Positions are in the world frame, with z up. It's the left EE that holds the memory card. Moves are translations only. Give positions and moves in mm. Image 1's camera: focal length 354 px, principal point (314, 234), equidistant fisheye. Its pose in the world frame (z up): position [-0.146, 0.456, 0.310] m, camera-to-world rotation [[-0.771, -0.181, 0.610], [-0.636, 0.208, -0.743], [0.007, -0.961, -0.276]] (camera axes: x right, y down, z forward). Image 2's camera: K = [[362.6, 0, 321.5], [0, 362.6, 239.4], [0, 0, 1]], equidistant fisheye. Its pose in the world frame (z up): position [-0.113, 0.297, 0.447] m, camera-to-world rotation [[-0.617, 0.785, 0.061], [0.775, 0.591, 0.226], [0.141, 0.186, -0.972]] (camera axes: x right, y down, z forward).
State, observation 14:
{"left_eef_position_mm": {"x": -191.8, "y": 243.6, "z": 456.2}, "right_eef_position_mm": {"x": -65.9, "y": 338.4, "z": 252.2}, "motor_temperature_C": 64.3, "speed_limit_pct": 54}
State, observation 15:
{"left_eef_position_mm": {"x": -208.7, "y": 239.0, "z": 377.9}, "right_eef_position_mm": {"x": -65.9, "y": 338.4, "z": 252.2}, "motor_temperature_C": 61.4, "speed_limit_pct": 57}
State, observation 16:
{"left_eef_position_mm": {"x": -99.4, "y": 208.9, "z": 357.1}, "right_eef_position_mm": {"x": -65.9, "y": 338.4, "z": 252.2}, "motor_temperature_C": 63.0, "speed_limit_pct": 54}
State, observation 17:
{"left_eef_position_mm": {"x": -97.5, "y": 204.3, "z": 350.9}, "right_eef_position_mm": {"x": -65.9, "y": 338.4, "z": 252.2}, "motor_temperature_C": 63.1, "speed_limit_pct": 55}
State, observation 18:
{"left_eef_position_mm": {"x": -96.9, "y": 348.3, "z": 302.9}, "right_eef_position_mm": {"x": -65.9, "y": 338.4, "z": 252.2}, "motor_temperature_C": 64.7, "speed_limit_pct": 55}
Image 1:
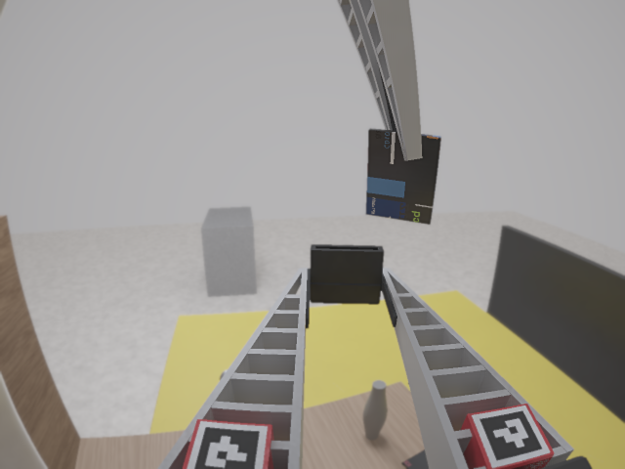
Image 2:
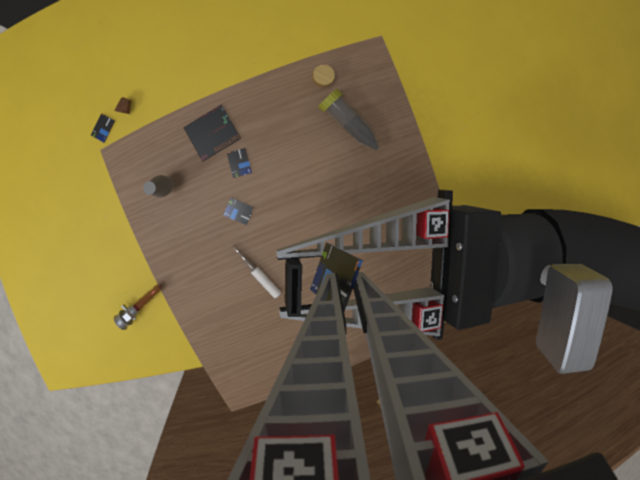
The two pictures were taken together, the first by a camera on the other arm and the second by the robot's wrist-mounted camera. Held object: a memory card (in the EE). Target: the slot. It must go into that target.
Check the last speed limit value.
55%
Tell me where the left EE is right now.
{"x": -96.9, "y": 348.3, "z": 302.9}
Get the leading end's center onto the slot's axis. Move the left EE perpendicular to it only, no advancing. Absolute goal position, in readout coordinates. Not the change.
{"x": -76.7, "y": 350.7, "z": 303.1}
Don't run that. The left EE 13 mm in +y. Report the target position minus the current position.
{"x": 0.0, "y": 13.0, "z": 0.0}
